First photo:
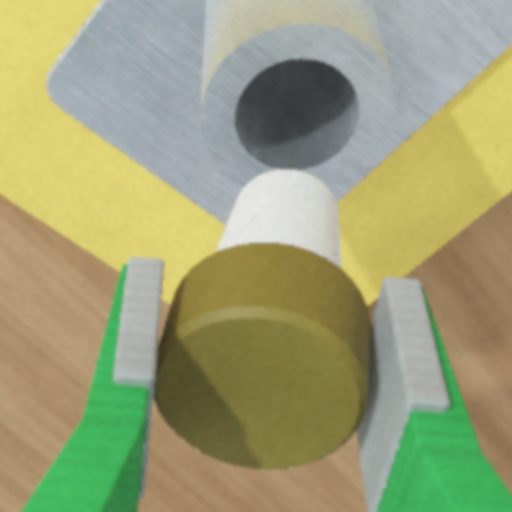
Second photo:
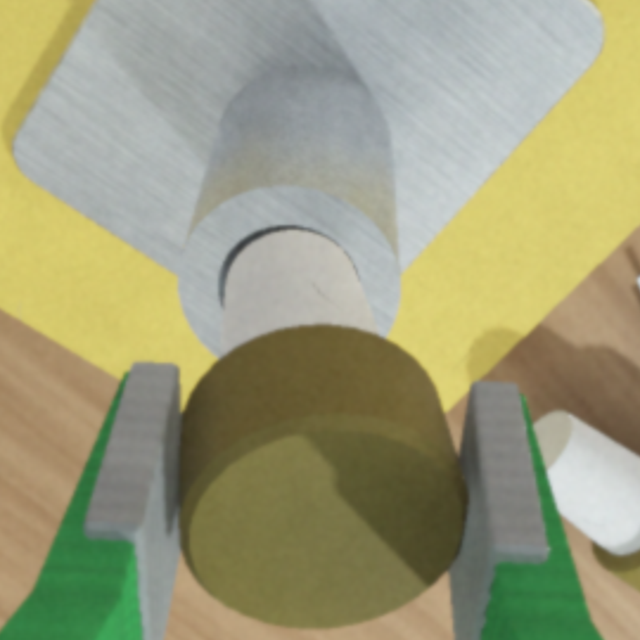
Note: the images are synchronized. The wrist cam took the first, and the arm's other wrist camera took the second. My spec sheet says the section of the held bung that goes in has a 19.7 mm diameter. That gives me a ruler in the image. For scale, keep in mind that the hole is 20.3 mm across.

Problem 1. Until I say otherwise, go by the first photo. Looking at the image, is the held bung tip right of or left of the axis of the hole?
Left

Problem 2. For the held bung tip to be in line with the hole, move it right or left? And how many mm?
3 mm right
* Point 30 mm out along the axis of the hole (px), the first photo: (306, 218)
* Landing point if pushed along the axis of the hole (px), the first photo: (282, 164)
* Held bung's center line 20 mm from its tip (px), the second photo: (305, 383)

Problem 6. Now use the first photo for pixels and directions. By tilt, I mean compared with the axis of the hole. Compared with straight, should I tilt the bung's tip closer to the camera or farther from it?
Closer to the camera.
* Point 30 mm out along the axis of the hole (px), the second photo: (275, 414)

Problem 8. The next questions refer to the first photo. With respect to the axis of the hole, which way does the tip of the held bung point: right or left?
Right
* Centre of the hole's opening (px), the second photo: (289, 290)

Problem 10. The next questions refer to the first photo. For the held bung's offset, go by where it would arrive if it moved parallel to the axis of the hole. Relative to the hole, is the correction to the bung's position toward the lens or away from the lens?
Toward the lens

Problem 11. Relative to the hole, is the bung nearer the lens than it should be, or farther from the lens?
Farther
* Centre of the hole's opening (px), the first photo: (296, 116)
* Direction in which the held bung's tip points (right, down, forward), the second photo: [-0.10, -0.63, 0.77]
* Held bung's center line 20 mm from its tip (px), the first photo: (273, 287)
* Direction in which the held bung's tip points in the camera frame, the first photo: [0.23, -0.65, 0.73]
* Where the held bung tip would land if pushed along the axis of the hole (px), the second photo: (297, 232)
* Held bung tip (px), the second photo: (291, 289)
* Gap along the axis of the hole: 16 mm
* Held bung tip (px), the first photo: (285, 215)

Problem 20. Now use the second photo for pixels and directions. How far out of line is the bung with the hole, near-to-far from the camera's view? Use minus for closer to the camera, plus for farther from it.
-9 mm

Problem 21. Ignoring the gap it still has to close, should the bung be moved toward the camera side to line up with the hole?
No

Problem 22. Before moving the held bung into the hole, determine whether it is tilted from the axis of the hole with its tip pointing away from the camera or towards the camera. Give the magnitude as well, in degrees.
1.1° towards
